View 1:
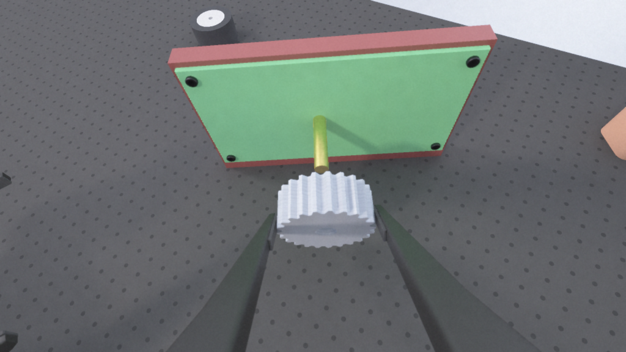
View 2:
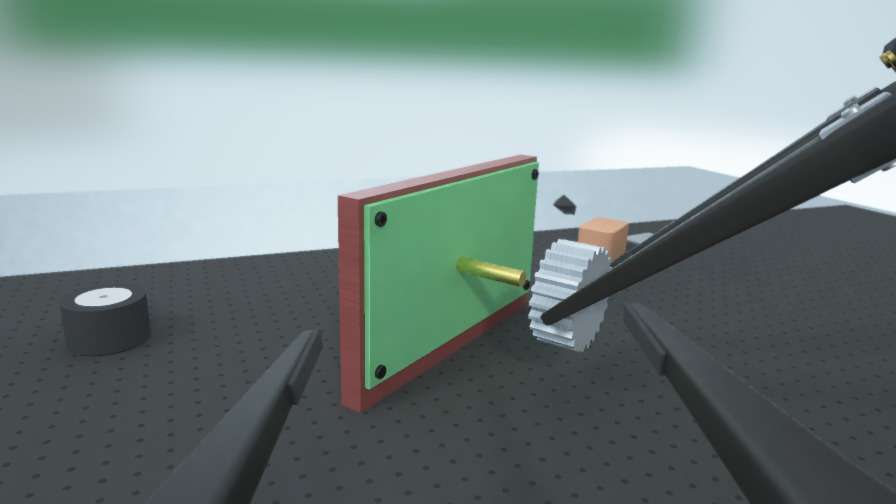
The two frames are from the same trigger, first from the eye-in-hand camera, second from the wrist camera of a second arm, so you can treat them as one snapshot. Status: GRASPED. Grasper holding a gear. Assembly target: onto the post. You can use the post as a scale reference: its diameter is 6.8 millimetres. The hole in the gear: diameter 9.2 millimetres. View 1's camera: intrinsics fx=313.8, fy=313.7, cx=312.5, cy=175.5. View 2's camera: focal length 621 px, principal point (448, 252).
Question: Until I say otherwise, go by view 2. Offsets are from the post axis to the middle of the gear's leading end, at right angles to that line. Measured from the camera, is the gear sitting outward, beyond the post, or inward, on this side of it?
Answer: Outward

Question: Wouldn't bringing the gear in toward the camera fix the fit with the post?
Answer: Yes

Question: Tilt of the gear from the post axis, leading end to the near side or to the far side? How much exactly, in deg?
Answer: 0.0°
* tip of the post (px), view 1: (321, 169)
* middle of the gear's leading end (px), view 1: (324, 195)
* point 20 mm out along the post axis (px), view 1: (323, 207)
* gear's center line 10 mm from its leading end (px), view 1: (325, 216)
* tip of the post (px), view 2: (522, 279)
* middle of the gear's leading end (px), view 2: (552, 289)
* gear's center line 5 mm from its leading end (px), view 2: (563, 292)
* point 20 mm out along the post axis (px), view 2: (567, 289)
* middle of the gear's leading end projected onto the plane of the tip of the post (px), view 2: (523, 282)
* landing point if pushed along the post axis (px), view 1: (323, 171)
